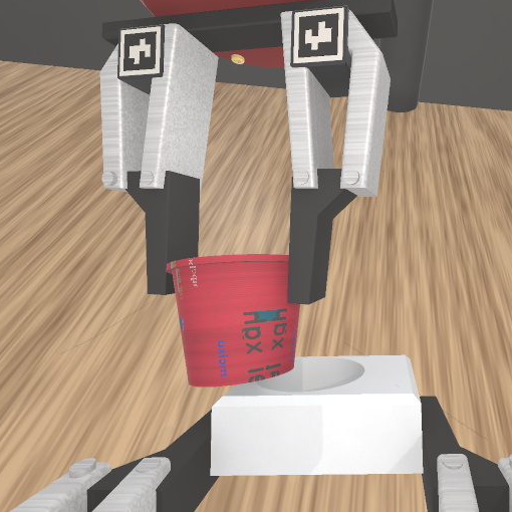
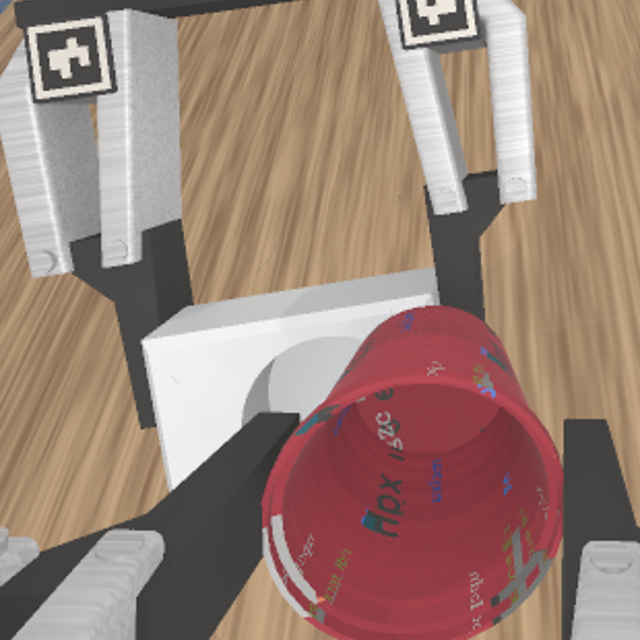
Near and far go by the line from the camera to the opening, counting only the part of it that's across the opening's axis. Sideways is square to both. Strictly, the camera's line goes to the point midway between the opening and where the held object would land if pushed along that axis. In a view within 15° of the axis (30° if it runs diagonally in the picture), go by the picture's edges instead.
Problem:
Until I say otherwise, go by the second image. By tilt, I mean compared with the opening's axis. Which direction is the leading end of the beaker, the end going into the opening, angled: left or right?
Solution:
left
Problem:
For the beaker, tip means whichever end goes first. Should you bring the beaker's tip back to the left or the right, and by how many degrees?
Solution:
The right, 6°
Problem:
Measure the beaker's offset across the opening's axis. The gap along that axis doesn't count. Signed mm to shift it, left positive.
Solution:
14.6 mm
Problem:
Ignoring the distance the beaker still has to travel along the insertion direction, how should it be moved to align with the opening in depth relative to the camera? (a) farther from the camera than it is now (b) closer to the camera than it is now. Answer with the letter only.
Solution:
a
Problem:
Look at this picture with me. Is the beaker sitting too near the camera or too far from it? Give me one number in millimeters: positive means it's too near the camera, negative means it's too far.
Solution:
+16.1 mm
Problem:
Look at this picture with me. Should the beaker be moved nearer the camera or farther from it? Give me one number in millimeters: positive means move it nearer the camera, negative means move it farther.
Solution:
-16.1 mm
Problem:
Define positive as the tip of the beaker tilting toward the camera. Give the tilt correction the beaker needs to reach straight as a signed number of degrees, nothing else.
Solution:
-3
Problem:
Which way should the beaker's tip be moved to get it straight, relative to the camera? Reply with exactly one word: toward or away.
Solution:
away
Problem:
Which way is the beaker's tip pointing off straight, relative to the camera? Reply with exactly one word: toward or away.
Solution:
toward
